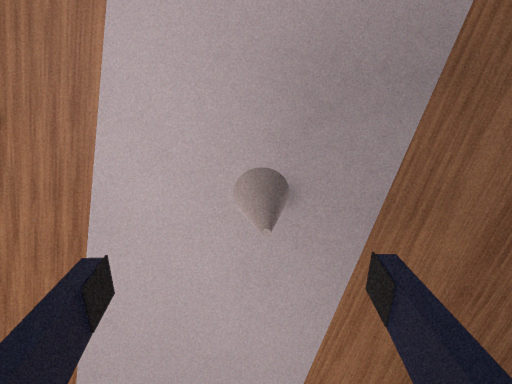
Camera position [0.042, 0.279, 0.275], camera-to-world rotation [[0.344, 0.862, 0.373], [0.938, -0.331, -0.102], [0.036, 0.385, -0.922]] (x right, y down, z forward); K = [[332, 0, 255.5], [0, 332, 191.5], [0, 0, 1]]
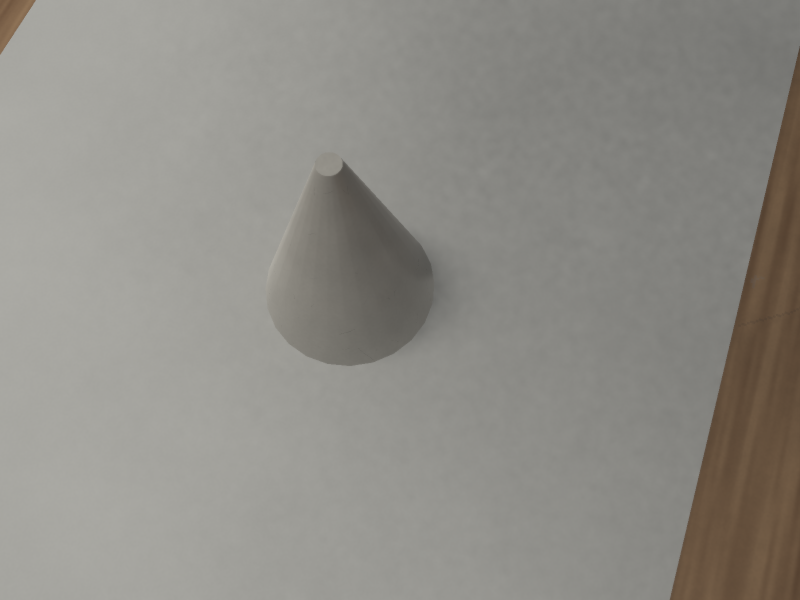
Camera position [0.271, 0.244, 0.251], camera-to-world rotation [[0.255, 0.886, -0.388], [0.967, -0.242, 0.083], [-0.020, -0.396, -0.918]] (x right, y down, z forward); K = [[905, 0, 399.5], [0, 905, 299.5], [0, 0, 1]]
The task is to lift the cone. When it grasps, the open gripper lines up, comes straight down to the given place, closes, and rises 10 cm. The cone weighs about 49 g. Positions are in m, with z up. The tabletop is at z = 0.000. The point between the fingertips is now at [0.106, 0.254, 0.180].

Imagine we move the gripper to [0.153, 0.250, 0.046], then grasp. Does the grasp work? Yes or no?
Yes

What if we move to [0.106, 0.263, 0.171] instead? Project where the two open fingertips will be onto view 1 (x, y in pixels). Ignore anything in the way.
[142, 251] and [383, 248]

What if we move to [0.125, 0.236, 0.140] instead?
[128, 265] and [311, 262]

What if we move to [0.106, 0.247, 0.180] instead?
[93, 280] and [348, 276]

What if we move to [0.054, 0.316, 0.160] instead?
[225, 48] and [494, 50]

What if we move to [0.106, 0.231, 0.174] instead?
[61, 282] and [302, 279]

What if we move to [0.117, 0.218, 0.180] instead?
[35, 326] and [278, 322]
